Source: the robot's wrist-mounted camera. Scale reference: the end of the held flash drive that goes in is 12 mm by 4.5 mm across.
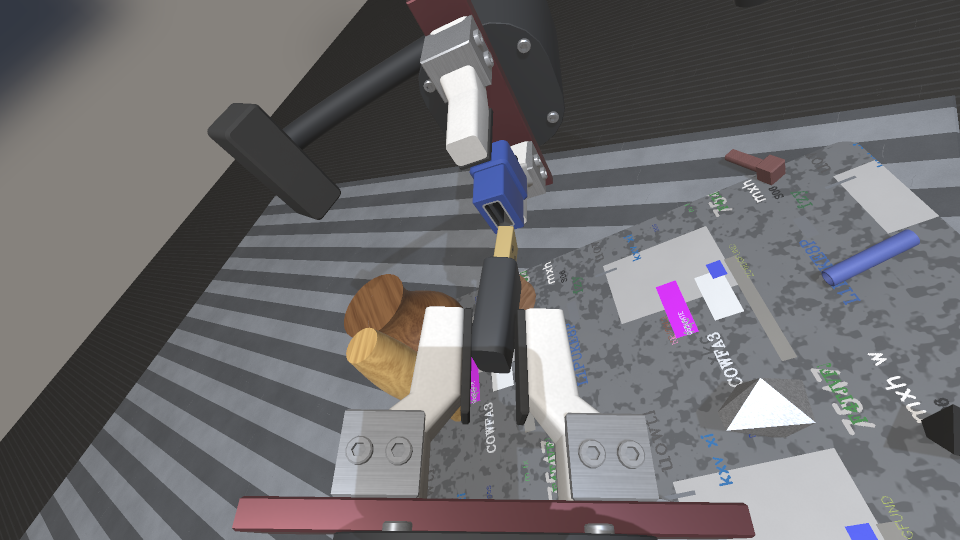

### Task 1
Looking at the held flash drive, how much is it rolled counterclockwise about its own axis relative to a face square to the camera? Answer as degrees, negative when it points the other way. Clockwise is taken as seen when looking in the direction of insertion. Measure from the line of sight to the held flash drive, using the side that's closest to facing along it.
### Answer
12
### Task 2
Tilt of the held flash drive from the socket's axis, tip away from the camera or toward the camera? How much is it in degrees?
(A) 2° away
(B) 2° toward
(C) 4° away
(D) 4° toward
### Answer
D
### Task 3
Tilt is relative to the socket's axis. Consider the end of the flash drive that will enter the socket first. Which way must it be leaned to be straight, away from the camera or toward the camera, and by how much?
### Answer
Away from the camera, 4°
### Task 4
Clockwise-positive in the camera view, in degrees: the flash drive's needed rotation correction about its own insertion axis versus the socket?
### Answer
-16°
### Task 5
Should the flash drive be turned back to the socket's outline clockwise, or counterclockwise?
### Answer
counterclockwise
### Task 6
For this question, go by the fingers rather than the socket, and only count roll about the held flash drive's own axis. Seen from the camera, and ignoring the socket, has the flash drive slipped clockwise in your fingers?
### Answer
No
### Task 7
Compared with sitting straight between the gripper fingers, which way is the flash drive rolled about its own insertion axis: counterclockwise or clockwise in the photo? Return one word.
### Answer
counterclockwise
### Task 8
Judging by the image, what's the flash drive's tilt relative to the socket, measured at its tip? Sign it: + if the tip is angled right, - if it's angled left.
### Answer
7°
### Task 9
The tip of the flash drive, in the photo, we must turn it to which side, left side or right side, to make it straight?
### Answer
left
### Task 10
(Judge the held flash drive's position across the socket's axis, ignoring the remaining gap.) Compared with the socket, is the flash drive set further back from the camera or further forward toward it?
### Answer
Further forward
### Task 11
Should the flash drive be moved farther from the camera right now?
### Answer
Yes
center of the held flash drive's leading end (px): [508, 237]
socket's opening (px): [499, 215]
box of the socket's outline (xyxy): [483, 201, 513, 228]
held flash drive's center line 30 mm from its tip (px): [495, 331]
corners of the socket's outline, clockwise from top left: [483, 205], [498, 201], [513, 224], [499, 228]
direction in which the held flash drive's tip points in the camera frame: [0.14, -0.86, 0.48]
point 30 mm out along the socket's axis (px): [498, 293]
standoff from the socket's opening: 16.0 mm
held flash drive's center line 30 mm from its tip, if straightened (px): [508, 329]
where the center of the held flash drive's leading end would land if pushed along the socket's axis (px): [508, 197]
